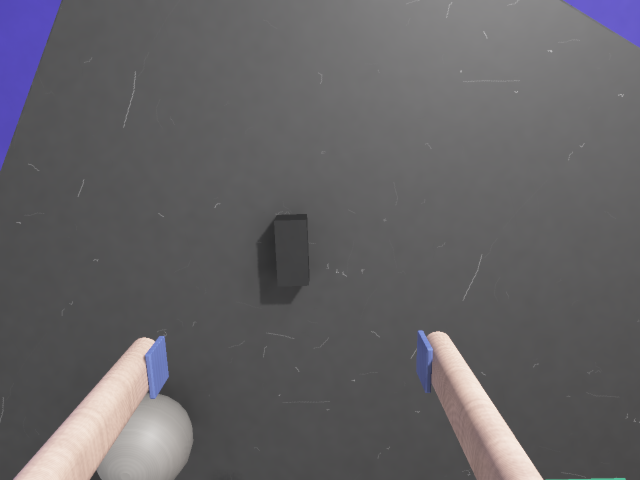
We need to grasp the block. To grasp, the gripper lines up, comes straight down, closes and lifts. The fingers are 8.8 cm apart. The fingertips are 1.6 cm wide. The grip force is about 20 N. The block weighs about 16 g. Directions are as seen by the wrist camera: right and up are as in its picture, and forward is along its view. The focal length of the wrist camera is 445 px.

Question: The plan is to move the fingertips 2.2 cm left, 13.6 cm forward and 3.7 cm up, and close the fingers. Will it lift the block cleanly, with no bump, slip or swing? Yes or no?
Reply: Yes

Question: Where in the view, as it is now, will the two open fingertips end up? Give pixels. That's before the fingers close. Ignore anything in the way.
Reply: (205, 246) and (339, 243)

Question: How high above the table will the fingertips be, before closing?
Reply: 0.8 cm
